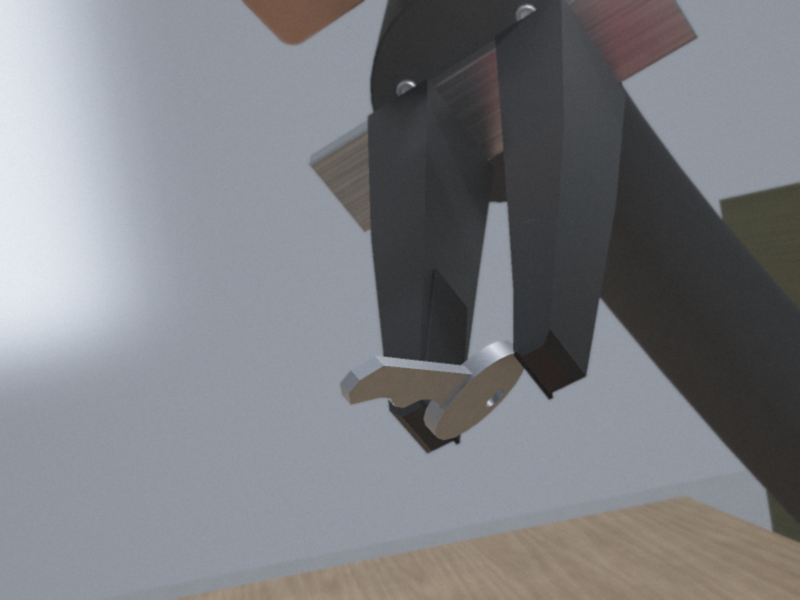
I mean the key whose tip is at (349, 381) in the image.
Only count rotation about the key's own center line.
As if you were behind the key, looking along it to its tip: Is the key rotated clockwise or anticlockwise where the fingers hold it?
clockwise

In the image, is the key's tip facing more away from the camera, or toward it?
toward

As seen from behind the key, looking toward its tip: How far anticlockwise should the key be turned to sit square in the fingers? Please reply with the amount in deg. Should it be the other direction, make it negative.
22

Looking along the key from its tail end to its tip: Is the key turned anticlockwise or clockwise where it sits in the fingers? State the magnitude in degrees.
22° clockwise

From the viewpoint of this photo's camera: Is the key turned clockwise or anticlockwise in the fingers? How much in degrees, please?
22° anticlockwise
